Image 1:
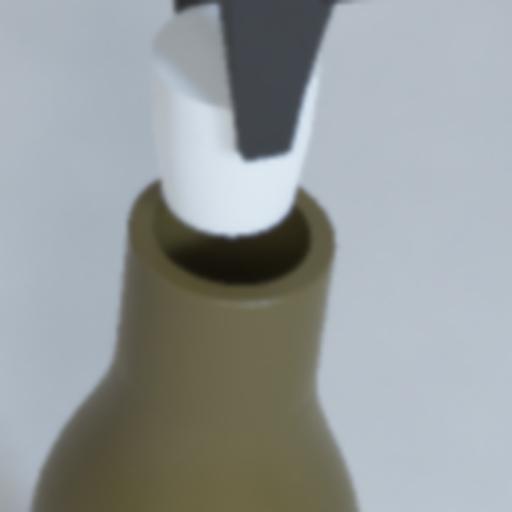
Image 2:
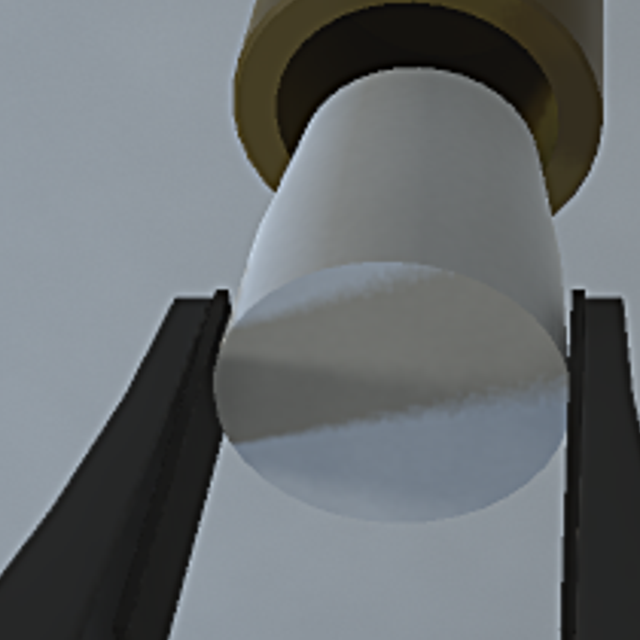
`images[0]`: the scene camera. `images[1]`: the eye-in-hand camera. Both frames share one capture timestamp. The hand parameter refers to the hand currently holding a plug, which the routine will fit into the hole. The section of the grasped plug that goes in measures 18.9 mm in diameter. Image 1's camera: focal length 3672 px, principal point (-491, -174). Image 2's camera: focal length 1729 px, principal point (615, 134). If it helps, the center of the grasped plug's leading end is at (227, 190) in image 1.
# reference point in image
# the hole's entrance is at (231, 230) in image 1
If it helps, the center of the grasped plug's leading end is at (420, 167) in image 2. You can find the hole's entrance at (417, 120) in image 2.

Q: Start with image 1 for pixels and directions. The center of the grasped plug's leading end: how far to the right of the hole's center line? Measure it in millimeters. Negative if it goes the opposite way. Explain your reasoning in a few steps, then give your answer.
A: Leading end at (227, 190), hole at (231, 230)
Gap along the axis ≈ 6.4 mm
Pushed straight in, it lands at (223, 227)
Its miss has a component of 9.1 px to the left
Scale that way ≈ 8.14 px/mm
Offset = 9.1 / 8.14 = 1.1 mm
Answer: -1.1
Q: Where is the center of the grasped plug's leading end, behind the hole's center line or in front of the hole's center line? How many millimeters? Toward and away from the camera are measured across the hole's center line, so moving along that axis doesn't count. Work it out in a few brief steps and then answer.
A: Image 1: leading end at (227, 190), hole at (231, 230)
Image 2: leading end at (420, 167), hole at (417, 120)
Let g be the gap along the axis, d the offset away from image 1's camera, and s the offset to the right in image 1
s ≈ -1.1 mm
In image 1 it looks 4.9 mm out along the axis: 0.73 g + 0.69 d = 4.9
In image 2 it looks 0.6 mm across the axis (right is positive): 0.98 d - 0.21 s = 0.6
Solving: g = 6.4 mm, d = 0.4 mm
Answer: 0.4 mm behind
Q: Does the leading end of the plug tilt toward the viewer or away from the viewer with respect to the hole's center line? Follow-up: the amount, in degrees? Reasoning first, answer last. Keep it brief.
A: Leading end at (227, 190)
10 mm back along its center line: (231, 130)
If it were straight, that would be at (234, 130)
The difference has a component of 0.4 px away from the viewer
At about 5.44 px/mm, that's 0.4 / 5.44 = 0.1 mm
Its rear end leans asin(0.1 / 10) = 1° that way, so its leading end points toward the viewer
Answer: 1° toward
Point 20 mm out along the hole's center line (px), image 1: (246, 112)
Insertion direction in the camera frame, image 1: [0.03, 0.79, 0.61]
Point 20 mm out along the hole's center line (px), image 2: (387, 318)
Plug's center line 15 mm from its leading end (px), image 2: (403, 316)
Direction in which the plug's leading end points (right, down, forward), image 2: [-0.02, -0.57, 0.82]
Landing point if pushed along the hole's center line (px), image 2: (428, 110)
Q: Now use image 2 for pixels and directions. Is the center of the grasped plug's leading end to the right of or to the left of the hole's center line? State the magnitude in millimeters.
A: 0.6 mm right
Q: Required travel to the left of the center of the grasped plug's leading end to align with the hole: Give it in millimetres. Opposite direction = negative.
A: 0.6
